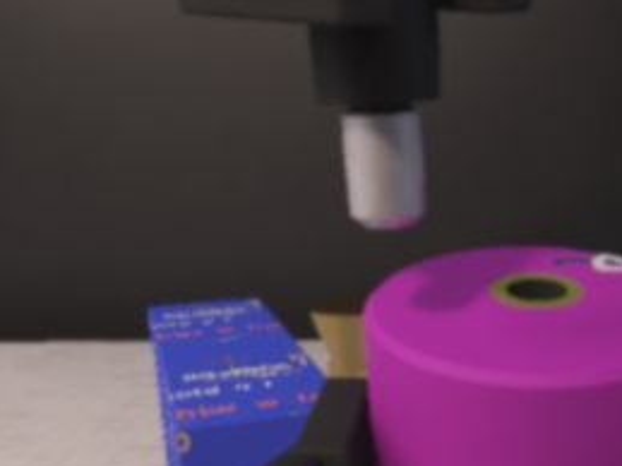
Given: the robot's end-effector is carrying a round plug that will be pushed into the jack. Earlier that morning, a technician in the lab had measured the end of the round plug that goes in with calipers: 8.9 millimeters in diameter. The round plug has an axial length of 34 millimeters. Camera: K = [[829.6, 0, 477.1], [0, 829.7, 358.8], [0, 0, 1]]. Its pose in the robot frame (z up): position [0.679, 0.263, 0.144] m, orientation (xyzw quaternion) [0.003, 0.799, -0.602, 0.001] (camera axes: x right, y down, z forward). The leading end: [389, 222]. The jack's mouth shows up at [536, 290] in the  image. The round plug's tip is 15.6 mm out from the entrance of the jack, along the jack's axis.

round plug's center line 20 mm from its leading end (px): [375, 43]
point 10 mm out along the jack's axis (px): [538, 224]
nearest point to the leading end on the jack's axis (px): [540, 184]
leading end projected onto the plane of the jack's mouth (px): [395, 340]
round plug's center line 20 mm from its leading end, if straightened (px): [380, 44]

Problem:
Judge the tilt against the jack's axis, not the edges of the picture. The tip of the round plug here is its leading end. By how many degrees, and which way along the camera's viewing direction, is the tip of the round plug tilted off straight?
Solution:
5.4° toward the camera

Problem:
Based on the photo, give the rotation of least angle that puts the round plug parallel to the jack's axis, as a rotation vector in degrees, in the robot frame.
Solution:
[-5, -2, 0]

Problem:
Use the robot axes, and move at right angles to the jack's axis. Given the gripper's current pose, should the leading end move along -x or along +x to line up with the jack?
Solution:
-x

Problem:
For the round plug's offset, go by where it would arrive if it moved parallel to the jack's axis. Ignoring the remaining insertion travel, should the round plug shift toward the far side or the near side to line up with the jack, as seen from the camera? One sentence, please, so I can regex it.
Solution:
It should shift toward the far side.

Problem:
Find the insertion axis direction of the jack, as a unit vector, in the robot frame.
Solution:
[0.01, -0.18, -0.98]

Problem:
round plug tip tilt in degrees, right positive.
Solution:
2.3

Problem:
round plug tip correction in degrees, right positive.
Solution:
-2.3
